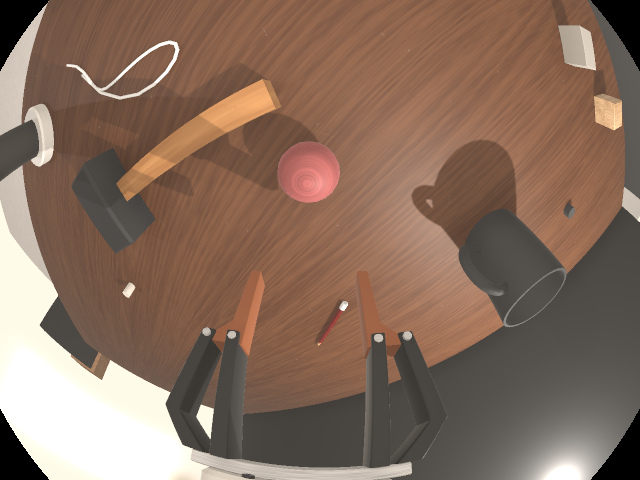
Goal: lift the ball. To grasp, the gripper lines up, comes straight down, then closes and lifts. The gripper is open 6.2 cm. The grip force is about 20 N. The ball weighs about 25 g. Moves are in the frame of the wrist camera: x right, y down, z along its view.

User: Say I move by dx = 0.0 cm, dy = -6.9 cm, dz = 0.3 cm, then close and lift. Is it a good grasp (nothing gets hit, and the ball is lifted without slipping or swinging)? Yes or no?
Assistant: Yes
